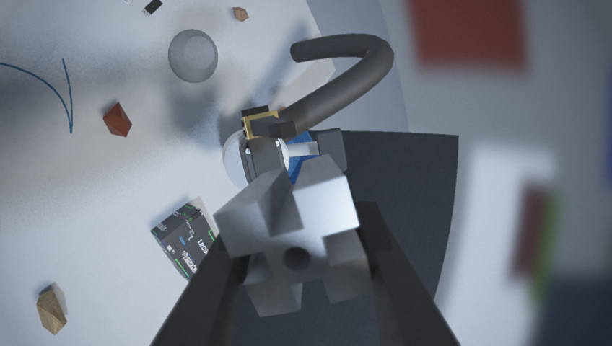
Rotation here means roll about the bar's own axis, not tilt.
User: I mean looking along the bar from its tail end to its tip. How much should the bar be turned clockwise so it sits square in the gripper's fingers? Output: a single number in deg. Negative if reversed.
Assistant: 17

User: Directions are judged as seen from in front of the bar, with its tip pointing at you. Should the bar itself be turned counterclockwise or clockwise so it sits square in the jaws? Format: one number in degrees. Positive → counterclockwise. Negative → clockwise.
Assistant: 17

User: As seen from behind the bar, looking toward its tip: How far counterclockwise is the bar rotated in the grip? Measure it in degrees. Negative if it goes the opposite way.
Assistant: 17

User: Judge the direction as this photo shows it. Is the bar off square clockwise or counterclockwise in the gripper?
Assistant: Counterclockwise
